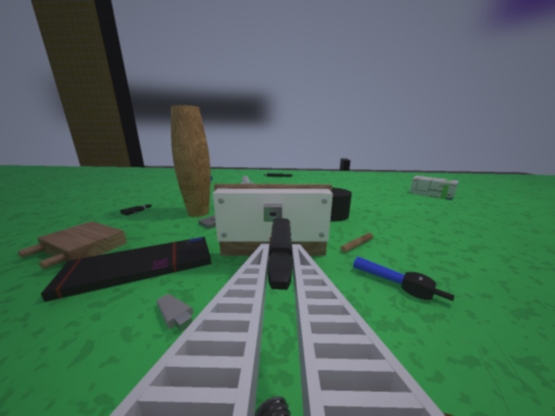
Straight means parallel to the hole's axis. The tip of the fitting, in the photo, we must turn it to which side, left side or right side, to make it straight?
left

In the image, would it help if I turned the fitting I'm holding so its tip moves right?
No

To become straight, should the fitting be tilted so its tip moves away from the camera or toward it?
It should be tilted so its tip moves toward the camera.

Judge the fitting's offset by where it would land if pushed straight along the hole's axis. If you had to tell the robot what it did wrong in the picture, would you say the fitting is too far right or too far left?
I'd say it's too far right.

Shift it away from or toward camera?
Toward

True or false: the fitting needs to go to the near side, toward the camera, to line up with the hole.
True

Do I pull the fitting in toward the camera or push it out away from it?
Pull it in toward the camera, 2.7 mm.
